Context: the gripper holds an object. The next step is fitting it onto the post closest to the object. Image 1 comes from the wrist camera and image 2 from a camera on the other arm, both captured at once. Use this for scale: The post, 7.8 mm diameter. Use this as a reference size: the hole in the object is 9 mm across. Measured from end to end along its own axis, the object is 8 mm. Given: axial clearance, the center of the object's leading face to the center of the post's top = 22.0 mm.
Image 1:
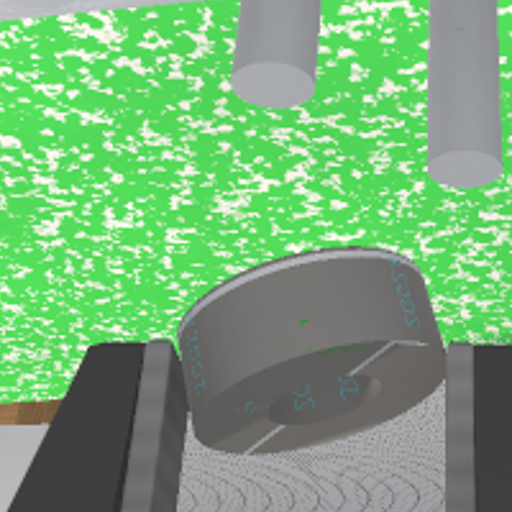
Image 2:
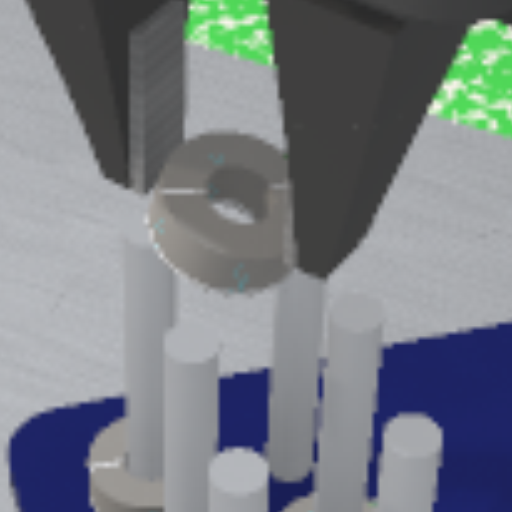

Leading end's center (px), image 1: [302, 307]
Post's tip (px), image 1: [273, 85]
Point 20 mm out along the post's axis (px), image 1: [253, 288]
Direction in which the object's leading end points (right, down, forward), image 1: [-0.28, -0.79, 0.55]
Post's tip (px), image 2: [191, 342]
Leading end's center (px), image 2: [223, 232]
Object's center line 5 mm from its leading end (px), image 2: [234, 208]
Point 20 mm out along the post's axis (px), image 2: [193, 234]
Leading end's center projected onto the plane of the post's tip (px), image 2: [220, 352]
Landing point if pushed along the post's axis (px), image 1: [318, 81]
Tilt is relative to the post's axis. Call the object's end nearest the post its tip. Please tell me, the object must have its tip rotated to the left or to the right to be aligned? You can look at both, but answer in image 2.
To the right.
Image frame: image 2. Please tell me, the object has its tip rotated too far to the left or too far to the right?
Too far to the left.
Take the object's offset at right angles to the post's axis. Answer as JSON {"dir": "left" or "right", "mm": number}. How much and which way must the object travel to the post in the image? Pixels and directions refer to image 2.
{"dir": "left", "mm": 4.0}
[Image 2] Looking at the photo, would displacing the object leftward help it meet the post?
Yes
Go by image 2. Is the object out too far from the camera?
No
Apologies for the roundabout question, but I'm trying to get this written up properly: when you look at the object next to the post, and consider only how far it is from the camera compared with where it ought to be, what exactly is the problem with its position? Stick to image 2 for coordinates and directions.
It's too close to the camera
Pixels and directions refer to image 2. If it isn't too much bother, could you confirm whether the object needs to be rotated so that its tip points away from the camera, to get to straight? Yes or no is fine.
No
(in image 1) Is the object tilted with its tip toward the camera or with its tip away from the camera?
It's tilted 2° with its tip away from the camera.
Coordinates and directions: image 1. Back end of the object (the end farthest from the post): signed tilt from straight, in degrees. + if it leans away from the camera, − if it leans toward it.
-2°
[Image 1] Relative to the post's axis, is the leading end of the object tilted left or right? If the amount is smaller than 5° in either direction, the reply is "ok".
Left
